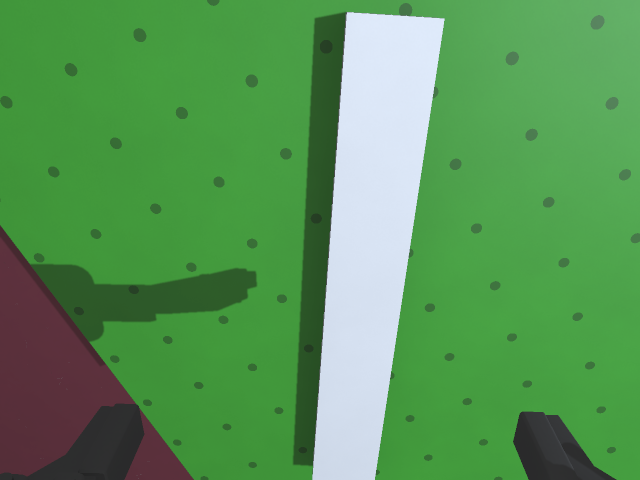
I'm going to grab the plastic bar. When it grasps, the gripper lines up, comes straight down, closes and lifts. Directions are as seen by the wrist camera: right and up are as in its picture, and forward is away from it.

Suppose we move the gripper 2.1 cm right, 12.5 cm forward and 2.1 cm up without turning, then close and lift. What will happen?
It's held firmly, and lifts cleanly.

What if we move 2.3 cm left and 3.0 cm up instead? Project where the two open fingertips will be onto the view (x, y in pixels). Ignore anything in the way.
(64, 318) and (436, 324)

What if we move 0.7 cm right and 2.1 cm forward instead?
(184, 397) and (510, 403)
